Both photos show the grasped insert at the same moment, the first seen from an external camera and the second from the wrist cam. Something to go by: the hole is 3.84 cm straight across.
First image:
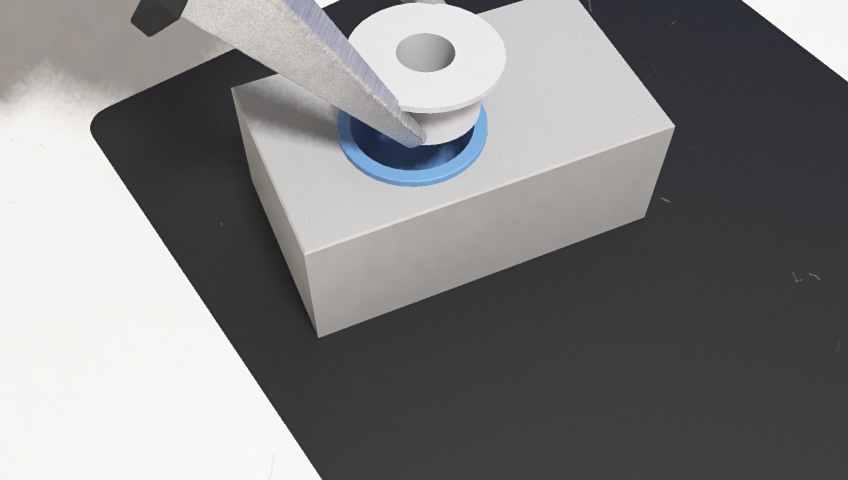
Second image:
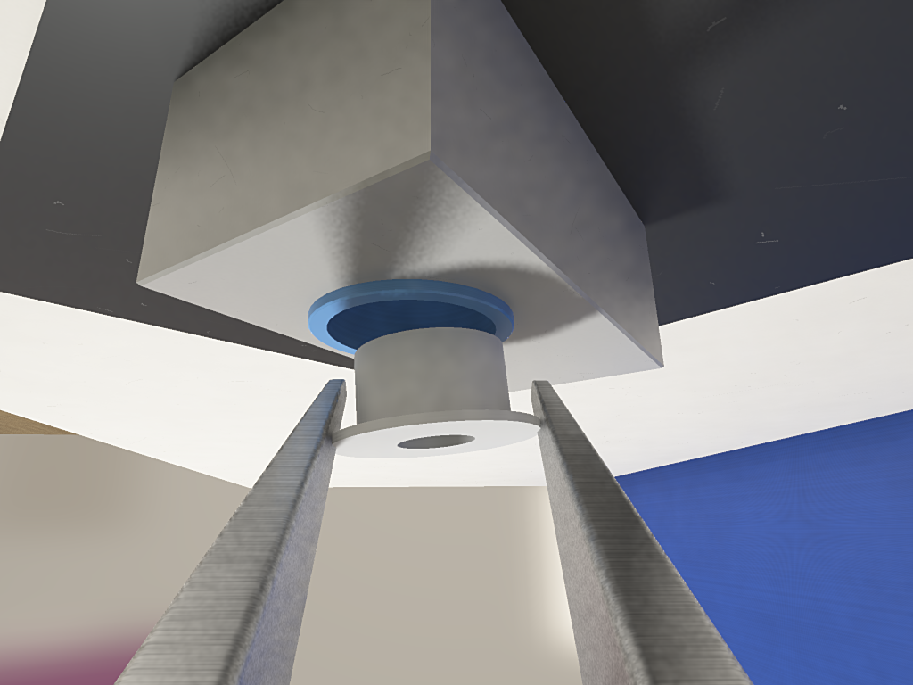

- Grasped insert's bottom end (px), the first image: (424, 104)
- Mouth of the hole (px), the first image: (412, 121)
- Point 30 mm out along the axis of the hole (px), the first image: (412, 50)
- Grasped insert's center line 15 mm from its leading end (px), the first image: (425, 67)
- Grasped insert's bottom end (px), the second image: (429, 353)
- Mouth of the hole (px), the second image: (412, 332)
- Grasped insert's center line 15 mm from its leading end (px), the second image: (434, 417)
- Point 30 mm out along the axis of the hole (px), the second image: (410, 466)
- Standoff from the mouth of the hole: 4 mm
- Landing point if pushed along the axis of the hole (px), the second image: (429, 336)
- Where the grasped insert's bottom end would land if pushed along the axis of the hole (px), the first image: (424, 113)

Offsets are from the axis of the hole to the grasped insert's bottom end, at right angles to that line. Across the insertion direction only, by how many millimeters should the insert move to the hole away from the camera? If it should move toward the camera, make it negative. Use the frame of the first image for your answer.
-3 mm

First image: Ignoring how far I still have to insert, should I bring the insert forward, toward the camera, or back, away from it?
I should bring it forward.

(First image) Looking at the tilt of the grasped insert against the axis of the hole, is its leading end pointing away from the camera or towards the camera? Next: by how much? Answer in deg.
4° towards

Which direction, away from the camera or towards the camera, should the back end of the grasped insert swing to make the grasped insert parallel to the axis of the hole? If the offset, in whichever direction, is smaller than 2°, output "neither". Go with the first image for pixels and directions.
Towards

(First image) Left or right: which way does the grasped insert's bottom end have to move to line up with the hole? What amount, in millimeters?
4 mm left

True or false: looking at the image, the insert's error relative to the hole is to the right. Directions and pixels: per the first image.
True
